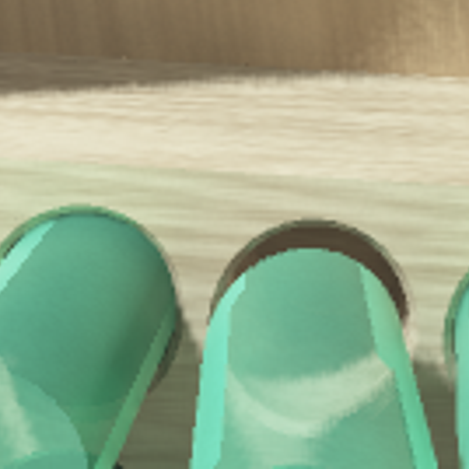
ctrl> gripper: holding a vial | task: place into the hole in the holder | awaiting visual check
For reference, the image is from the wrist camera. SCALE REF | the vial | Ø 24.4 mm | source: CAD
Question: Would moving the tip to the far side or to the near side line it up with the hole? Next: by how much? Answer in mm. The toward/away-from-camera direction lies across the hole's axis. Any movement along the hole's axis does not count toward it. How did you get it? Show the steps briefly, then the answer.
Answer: Tip at (303, 350), hole at (313, 327)
Gap along the axis ≈ 10.5 mm
Pushed straight in, it lands at (312, 310)
Its miss has a component of 17.0 px to the near side
Scale that way ≈ 7.88 px/mm
Offset = 17.0 / 7.88 = 2.2 mm
So: Far side, 2.2 mm

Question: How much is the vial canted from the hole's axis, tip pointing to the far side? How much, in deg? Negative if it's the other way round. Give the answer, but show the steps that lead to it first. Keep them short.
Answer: If it were straight, the vial would be seen about 26° from end-on
It's seen about 22° from end-on
Its tail end leans 26 - 22 = 4° to the near side, so its tip points to the far side
So: 4

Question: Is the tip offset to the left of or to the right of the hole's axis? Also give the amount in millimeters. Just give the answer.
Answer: Left, 0.6 mm

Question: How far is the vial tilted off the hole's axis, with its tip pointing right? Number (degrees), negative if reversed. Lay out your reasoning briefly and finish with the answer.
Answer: Tip at (303, 350)
20 mm back along its center line: (309, 431)
If it were straight, that would be at (283, 444)
The difference has a component of 23.1 px right
At about 9.34 px/mm, that's 23.1 / 9.34 = 2.5 mm
Its tail end leans asin(2.5 / 20) = 7° that way, so its tip points left
So: -7
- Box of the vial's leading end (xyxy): [213, 256, 392, 445]
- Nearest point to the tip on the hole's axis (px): (304, 369)
